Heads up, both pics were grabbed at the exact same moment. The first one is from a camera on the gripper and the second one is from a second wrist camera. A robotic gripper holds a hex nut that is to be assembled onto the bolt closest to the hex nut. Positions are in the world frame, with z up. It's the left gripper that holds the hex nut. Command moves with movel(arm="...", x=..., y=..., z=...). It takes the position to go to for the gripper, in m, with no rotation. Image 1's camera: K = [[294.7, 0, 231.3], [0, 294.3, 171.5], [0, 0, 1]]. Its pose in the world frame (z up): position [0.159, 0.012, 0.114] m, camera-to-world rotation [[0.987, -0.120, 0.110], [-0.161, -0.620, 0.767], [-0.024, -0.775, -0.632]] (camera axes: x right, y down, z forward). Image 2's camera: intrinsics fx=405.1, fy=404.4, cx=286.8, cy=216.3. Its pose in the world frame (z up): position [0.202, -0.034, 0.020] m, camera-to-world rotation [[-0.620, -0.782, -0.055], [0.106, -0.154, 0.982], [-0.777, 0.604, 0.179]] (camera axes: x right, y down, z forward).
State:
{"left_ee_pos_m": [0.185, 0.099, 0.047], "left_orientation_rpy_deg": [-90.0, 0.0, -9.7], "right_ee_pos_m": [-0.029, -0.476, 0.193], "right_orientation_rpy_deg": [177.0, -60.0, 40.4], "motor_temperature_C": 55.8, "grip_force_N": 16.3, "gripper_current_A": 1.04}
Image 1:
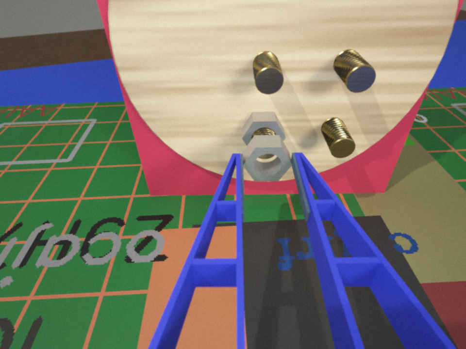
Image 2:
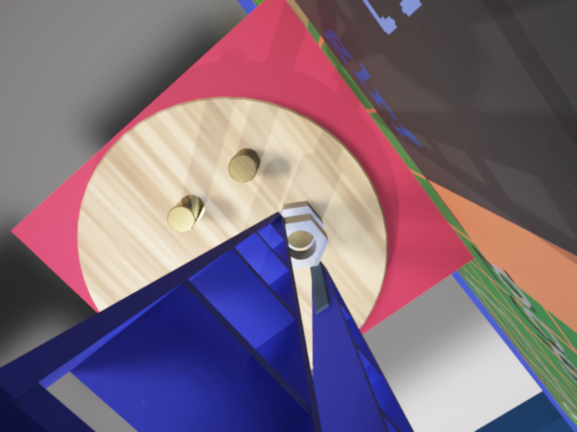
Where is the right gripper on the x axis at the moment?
-0.029 m
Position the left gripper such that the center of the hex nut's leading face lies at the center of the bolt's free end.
movel(arm="left", x=0.185, y=0.100, z=0.047)
